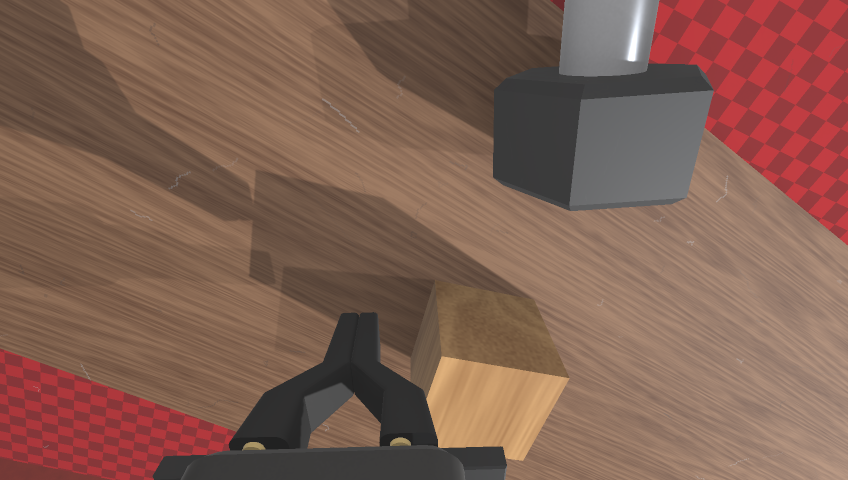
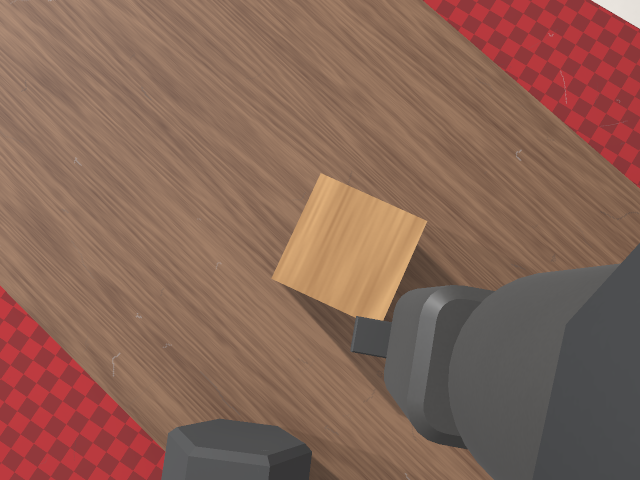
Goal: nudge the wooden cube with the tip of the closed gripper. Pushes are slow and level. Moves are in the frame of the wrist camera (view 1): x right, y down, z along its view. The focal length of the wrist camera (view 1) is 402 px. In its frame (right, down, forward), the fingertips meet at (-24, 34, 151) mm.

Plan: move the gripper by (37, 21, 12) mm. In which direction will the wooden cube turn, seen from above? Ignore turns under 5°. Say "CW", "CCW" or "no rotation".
no rotation

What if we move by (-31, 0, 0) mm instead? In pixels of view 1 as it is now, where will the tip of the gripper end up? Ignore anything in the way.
(277, 330)

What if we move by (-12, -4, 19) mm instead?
(338, 310)
